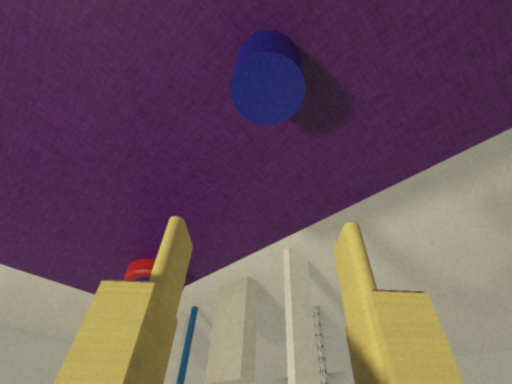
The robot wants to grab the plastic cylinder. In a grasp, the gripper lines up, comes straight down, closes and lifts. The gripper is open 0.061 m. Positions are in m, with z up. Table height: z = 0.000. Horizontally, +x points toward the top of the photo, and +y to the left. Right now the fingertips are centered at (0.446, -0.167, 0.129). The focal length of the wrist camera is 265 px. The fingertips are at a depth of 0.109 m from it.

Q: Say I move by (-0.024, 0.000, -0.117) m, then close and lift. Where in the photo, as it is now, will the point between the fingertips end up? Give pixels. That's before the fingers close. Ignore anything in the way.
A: (266, 128)

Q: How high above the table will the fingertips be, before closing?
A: 0.011 m

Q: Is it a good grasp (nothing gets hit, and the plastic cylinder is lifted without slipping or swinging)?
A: No.

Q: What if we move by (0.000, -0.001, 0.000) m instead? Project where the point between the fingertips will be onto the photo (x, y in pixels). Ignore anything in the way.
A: (264, 235)

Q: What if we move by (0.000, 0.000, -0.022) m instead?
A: (264, 196)

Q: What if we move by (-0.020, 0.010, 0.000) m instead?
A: (239, 258)

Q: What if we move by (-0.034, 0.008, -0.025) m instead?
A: (249, 232)

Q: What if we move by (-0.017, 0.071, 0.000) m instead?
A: (110, 251)

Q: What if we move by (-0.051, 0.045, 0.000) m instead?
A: (179, 285)

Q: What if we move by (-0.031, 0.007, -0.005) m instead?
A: (248, 261)

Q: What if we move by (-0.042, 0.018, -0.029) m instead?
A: (232, 235)
